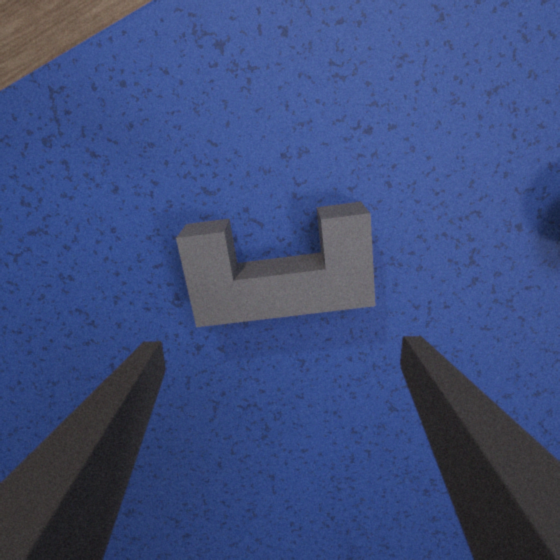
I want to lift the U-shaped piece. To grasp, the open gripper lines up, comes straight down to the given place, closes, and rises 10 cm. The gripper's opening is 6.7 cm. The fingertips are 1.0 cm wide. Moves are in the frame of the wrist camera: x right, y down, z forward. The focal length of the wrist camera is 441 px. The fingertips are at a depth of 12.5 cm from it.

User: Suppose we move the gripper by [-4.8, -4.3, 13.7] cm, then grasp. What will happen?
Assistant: It's held firmly, and lifts cleanly.

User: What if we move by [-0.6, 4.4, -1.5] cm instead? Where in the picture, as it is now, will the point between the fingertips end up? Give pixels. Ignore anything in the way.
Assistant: [259, 540]

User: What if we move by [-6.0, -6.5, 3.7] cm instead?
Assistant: [116, 157]

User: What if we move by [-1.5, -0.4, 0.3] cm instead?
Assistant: [232, 336]

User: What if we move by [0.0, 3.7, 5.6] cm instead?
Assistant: [281, 421]
